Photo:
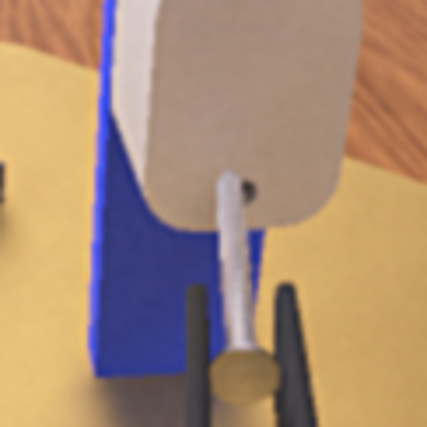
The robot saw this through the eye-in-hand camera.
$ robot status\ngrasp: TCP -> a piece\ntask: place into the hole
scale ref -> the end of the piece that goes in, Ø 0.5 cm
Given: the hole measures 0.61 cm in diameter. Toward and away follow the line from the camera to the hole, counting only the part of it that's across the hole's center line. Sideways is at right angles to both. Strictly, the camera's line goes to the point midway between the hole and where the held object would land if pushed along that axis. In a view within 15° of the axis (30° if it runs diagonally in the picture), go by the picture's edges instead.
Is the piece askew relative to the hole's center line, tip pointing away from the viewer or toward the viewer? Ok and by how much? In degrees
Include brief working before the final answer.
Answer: Tip at (228, 170)
50 mm back along its center line: (237, 292)
If it were straight, that would be at (296, 296)
The difference has a component of 28.1 px toward the viewer
At about 4.64 px/mm, that's 28.1 / 4.64 = 6.1 mm
Its back end leans asin(6.1 / 50) = 7° that way, so its tip points away from the viewer
Final answer: 7° away

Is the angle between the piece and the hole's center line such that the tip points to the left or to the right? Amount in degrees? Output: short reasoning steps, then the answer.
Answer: Tip at (228, 170)
50 mm back along its center line: (237, 292)
If it were straight, that would be at (296, 296)
The difference has a component of 49.4 px to the left
At about 5.8 px/mm, that's 49.4 / 5.8 = 8.5 mm
Its back end leans asin(8.5 / 50) = 10° that way, so its tip points to the right
Final answer: 10° right

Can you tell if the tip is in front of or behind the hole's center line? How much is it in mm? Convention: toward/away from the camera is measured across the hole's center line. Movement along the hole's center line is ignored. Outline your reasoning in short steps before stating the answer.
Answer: Tip at (228, 170), hole at (244, 193)
Gap along the axis ≈ 0.2 mm
Pushed straight in, it lands at (228, 169)
Its miss has a component of 28.4 px toward the viewer
Scale that way ≈ 4.02 px/mm
Offset = 28.4 / 4.02 = 7.1 mm
Final answer: 7.1 mm in front
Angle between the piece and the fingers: 0°
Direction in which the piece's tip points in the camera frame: [-0.01, -0.37, 0.93]
